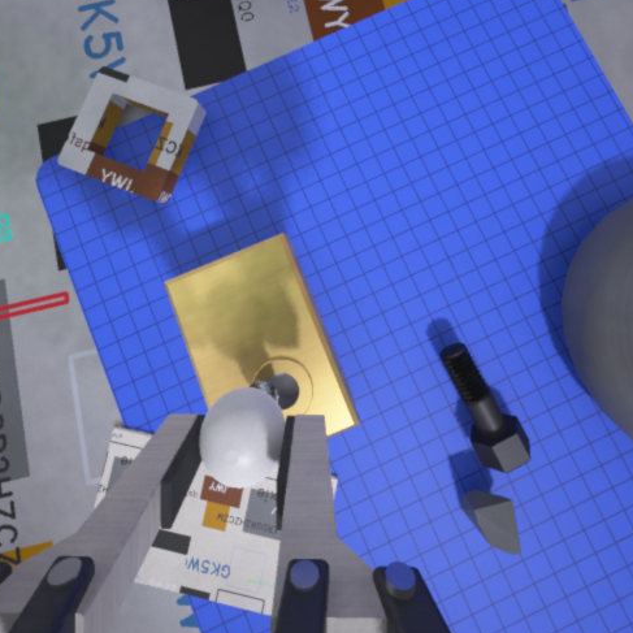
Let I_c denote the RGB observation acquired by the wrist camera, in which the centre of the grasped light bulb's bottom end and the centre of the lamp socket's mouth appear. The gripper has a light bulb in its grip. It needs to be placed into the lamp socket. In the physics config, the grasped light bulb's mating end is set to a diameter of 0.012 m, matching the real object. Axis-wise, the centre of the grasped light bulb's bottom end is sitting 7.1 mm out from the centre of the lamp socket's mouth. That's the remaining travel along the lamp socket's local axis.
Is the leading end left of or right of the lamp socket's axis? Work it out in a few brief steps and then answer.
Leading end at (262, 397), lamp socket at (281, 391)
Gap along the axis ≈ 7.1 mm
Pushed straight in, it lands at (265, 389)
Its miss has a component of 16.5 px left
Scale that way ≈ 2.72 px/mm
Offset = 16.5 / 2.72 = 6.1 mm
Answer: Left

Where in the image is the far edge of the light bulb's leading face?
(256, 413)

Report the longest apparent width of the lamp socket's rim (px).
37 px

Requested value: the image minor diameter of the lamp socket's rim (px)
35 px

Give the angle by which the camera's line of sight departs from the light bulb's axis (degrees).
23°
